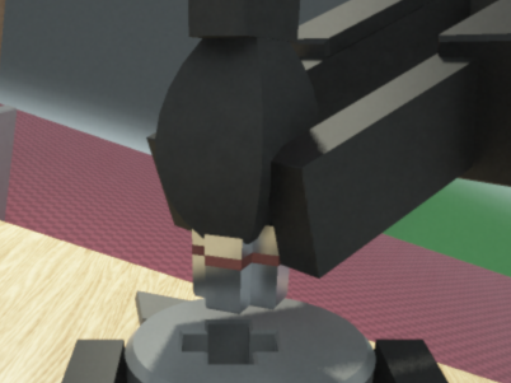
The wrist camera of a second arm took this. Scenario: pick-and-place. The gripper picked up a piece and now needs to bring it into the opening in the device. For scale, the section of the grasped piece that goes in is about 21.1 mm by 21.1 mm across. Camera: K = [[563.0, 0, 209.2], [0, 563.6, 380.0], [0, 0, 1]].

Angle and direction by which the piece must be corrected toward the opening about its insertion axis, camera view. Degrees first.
25° counterclockwise
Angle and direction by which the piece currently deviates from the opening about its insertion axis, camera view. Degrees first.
25° clockwise
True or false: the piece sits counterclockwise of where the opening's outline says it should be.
False.
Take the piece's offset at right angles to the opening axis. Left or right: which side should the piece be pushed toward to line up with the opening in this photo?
left
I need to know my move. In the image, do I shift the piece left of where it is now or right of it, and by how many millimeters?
Left of it, 2 mm
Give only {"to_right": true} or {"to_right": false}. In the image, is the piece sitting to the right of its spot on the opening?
{"to_right": true}
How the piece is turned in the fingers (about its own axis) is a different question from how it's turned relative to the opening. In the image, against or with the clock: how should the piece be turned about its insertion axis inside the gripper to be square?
with the clock
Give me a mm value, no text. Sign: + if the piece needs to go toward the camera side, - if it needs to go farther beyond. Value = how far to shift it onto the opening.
5
